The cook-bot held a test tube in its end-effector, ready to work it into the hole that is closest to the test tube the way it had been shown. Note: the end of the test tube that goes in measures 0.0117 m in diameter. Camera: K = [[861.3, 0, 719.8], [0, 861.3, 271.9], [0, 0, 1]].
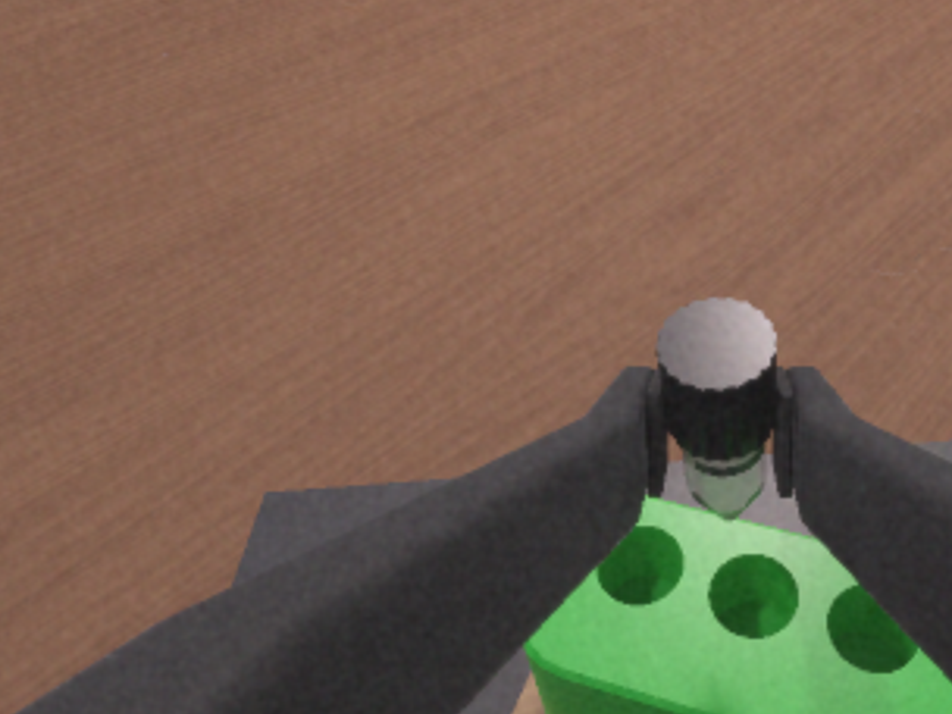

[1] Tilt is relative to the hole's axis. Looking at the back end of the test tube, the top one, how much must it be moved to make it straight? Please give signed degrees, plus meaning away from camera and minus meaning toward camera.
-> +3°

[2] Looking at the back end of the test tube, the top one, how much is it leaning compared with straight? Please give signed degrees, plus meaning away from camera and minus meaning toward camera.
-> -3°

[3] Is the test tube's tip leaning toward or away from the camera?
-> It's leaning away from the camera.

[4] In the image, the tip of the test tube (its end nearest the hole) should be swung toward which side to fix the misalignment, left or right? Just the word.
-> left

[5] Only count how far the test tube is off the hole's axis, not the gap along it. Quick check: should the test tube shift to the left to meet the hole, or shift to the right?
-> It should shift to the right.

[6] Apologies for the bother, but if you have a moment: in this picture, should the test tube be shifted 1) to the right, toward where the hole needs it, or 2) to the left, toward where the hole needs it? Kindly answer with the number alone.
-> 1
